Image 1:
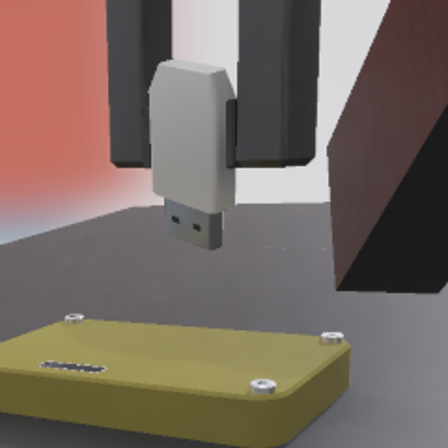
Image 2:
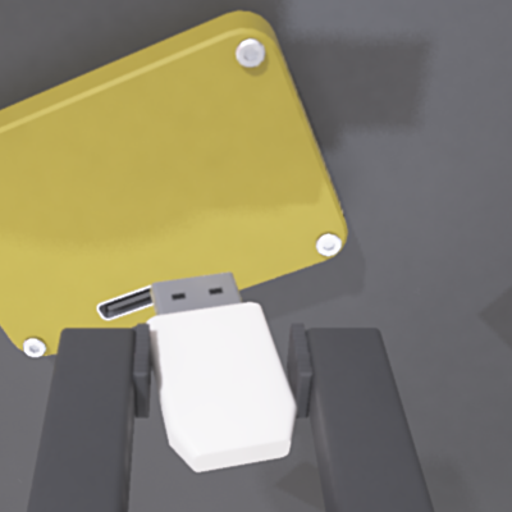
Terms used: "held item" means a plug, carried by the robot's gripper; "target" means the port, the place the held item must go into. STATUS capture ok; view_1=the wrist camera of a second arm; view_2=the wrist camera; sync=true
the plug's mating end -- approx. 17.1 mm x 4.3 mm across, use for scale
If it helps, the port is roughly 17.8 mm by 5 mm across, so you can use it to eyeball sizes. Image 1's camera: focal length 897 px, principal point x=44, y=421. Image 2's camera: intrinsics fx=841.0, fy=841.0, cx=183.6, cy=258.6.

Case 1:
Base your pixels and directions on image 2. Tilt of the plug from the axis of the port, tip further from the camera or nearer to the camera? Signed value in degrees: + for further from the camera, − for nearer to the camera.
-11

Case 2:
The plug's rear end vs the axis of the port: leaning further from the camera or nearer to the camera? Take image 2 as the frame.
further

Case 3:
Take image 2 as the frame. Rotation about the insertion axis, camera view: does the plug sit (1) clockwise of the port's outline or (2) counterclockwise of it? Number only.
1

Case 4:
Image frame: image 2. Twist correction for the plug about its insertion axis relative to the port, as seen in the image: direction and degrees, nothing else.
counterclockwise 24°

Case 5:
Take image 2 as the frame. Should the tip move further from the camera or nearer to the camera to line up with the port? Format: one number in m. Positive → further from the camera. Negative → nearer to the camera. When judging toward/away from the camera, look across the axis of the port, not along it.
+0.0283

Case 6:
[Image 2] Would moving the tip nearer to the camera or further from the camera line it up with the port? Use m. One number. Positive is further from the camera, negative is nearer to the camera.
+0.0283

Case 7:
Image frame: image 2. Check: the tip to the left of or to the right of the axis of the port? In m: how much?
right, 0.0131 m

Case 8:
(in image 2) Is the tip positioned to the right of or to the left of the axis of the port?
right

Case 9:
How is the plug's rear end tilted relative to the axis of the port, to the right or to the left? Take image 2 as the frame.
right

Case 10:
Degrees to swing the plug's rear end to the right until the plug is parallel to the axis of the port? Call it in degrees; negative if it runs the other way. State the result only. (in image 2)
-12
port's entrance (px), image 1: x=71, y=366
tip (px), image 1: x=193, y=239
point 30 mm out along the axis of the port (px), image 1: x=66, y=246
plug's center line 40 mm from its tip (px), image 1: x=191, y=68
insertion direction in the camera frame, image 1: [0.05, 0.95, 0.30]
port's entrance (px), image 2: x=132, y=301
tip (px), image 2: x=191, y=283
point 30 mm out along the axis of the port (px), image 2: x=125, y=384
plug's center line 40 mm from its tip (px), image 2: x=241, y=453
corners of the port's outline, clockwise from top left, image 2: x=96, y=306, x=160, y=283, x=169, y=297, x=105, y=320
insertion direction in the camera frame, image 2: [0.00, -0.57, 0.82]
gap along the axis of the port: 0.0296 m
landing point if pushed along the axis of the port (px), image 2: x=190, y=207
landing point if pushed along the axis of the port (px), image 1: x=193, y=357
